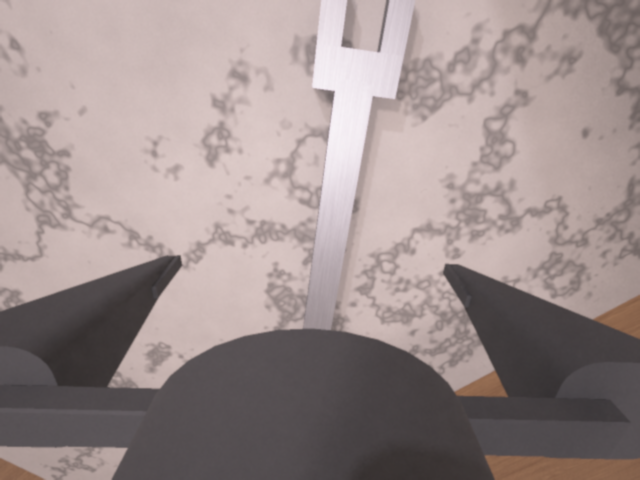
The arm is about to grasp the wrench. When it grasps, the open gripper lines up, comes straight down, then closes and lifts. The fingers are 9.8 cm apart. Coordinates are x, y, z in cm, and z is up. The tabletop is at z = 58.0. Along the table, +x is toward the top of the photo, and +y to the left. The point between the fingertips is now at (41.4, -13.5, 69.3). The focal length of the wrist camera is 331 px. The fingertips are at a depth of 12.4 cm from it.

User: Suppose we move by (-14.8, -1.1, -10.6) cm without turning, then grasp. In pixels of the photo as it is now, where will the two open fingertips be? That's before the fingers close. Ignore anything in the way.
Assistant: (272, 350) and (386, 353)

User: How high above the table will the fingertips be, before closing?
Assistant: 0.7 cm

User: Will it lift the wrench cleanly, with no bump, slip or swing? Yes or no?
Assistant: No
